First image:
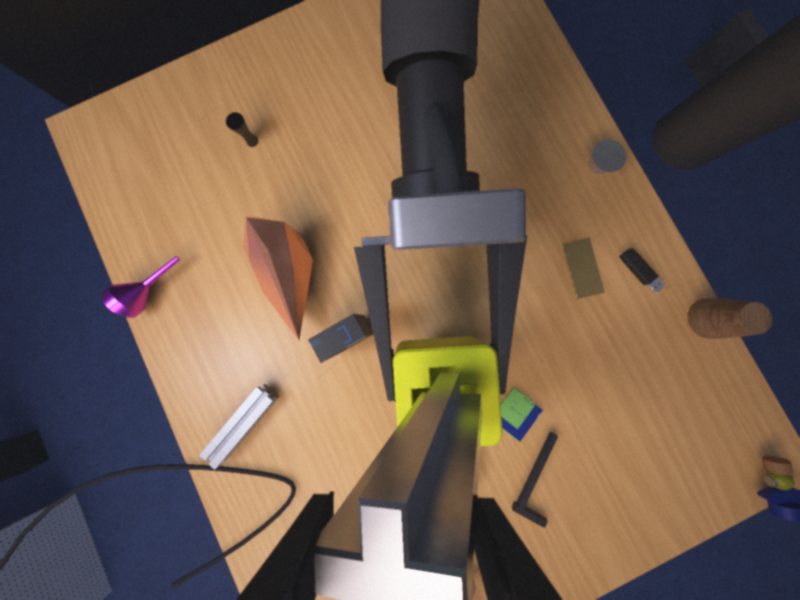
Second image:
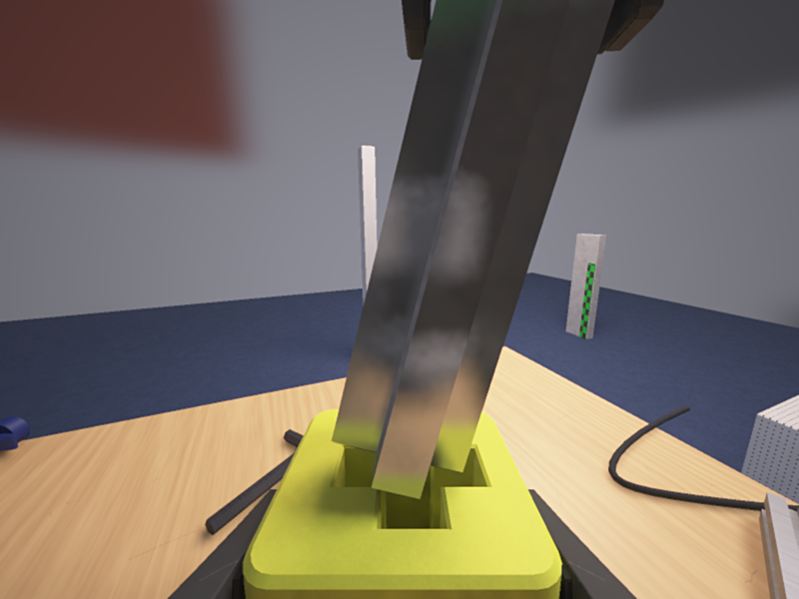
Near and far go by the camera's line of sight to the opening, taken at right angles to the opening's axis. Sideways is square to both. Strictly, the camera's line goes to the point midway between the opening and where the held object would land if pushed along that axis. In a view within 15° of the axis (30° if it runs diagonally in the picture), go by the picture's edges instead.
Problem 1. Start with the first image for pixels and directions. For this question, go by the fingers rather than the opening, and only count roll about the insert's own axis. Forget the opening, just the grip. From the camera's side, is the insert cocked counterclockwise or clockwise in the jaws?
counterclockwise

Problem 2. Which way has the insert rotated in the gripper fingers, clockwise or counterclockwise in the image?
Counterclockwise

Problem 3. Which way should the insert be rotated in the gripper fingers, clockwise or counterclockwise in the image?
Clockwise

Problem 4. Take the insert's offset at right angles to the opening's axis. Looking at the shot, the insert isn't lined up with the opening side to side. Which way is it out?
Right

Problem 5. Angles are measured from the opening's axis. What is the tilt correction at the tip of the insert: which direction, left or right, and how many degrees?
Left, 13°
